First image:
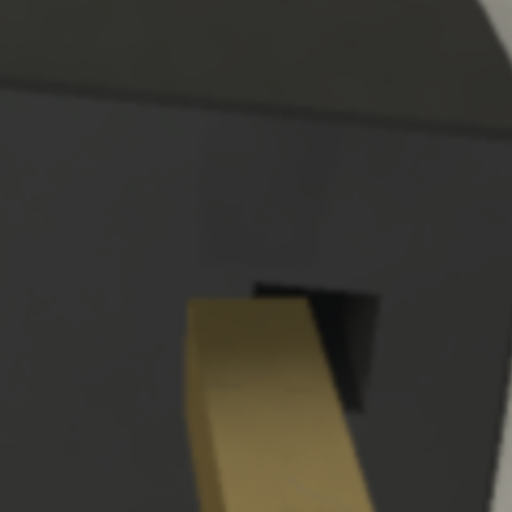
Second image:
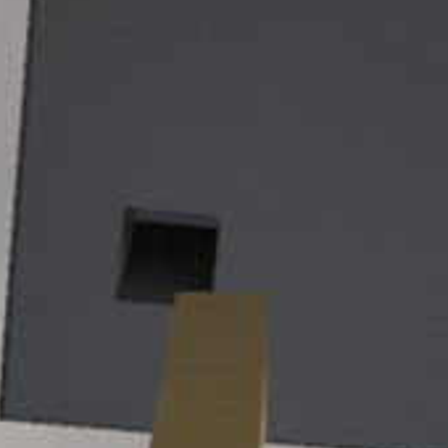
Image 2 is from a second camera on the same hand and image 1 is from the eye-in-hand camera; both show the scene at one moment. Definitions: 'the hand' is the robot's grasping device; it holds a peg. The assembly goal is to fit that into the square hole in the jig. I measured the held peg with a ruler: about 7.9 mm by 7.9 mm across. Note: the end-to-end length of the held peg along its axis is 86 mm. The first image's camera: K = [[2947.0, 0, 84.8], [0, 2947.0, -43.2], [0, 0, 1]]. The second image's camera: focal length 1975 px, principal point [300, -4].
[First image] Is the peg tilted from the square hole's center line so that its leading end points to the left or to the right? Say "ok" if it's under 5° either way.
ok
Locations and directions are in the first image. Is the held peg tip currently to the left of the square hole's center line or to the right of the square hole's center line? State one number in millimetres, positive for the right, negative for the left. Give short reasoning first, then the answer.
Leading end at [245, 354], square hole at [309, 348]
Gap along the axis ≈ 10.9 mm
Pushed straight in, it lands at [236, 297]
Its miss has a component of 62.9 px to the left
Scale that way ≈ 14.16 px/mm
Offset = 62.9 / 14.16 = 4.4 mm
Final answer: -4.4
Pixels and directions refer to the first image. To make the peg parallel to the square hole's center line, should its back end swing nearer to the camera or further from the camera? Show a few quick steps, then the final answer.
Leading end at [245, 354]
20 mm back along its center line: [270, 462]
If it were straight, that would be at [263, 477]
The difference has a component of 14.0 px nearer to the camera
At about 15.41 px/mm, that's 14.0 / 15.41 = 0.9 mm
Its back end leans asin(0.9 / 20) = 3° that way, so its leading end points further from the camera
Final answer: further
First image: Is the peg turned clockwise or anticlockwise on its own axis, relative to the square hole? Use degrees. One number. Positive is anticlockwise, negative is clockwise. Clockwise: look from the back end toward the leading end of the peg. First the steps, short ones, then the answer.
Across its leading end, its midline runs from [186, 354] to [304, 354]
Matched to the square hole, that would run from [186, 349] to [303, 360]
So it's rolled about 6° anticlockwise
Final answer: 6
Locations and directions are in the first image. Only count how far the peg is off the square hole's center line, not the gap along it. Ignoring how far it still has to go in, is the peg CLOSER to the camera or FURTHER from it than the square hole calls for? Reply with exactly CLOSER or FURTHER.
CLOSER
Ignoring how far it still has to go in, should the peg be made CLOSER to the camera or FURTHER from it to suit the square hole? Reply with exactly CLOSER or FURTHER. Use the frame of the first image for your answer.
FURTHER
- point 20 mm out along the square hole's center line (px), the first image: [333, 462]
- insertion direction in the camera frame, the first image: [0.00, -0.24, 0.97]
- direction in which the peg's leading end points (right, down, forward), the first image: [-0.02, -0.19, 0.98]
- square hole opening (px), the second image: [168, 258]
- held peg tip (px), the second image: [222, 334]
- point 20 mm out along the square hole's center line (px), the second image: [156, 325]
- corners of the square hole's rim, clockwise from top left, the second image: [123, 206], [221, 215], [212, 309], [115, 300]
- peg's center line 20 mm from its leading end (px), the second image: [212, 428]
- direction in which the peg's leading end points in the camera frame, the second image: [0.00, -0.20, 0.98]
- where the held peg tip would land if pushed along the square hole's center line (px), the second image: [224, 297]
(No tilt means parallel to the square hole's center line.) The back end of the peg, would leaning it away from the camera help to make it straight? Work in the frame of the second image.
No
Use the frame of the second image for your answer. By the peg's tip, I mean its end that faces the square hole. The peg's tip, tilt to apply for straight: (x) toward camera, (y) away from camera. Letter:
y
